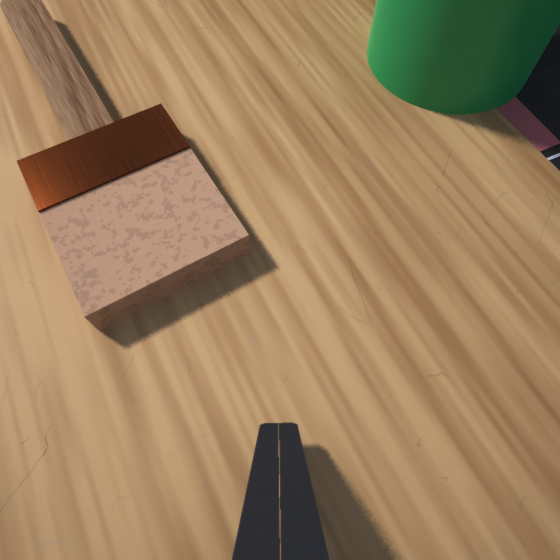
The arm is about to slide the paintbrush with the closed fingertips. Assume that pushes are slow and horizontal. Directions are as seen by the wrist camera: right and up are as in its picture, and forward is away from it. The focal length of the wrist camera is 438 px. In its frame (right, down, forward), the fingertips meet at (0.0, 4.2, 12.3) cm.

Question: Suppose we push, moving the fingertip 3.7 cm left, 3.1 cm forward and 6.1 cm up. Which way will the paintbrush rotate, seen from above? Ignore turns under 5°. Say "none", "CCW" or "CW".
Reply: none
